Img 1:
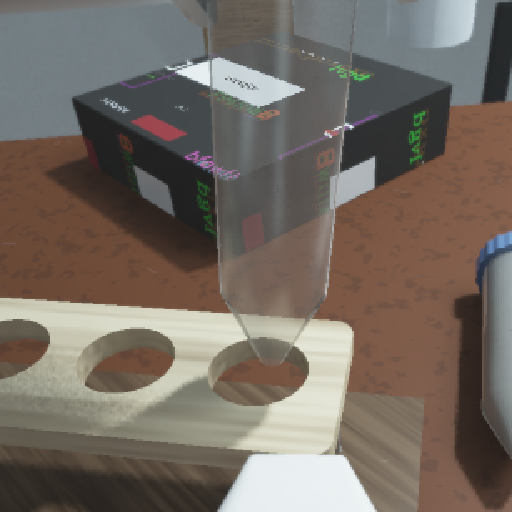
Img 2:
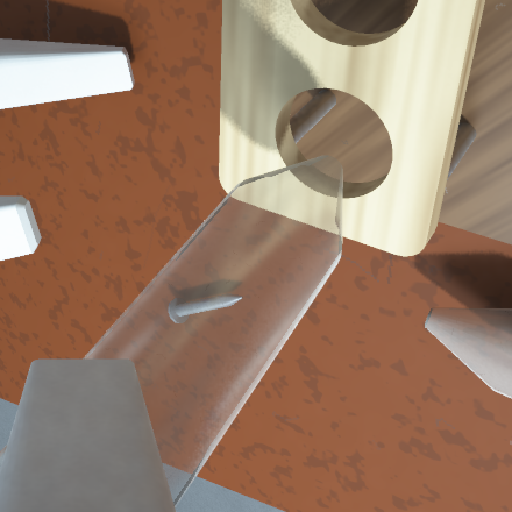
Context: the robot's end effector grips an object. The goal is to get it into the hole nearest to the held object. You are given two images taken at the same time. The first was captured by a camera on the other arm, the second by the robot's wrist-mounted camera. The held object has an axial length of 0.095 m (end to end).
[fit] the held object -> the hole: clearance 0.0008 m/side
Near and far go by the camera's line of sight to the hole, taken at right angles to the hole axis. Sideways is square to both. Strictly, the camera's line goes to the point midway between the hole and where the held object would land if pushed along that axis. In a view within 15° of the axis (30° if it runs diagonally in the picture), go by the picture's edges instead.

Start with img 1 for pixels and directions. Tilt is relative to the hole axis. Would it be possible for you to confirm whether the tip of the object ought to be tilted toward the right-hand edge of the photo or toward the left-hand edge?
It ought to be tilted toward the right-hand edge.
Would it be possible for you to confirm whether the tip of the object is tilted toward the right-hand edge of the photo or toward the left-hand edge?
It is tilted toward the left-hand edge.
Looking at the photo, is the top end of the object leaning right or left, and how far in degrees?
Right, 6°
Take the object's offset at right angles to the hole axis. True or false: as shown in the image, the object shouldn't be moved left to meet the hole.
False
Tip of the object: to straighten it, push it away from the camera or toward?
Toward
